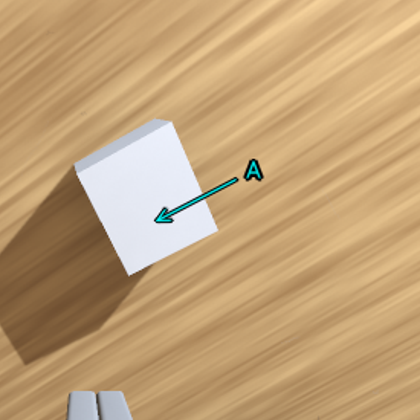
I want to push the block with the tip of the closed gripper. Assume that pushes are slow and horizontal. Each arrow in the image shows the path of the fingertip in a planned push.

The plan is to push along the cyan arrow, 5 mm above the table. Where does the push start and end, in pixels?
From (235, 179) to (157, 220)

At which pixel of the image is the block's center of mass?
(142, 195)

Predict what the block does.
It slides, and turns clockwise by about 45° (seen from above).
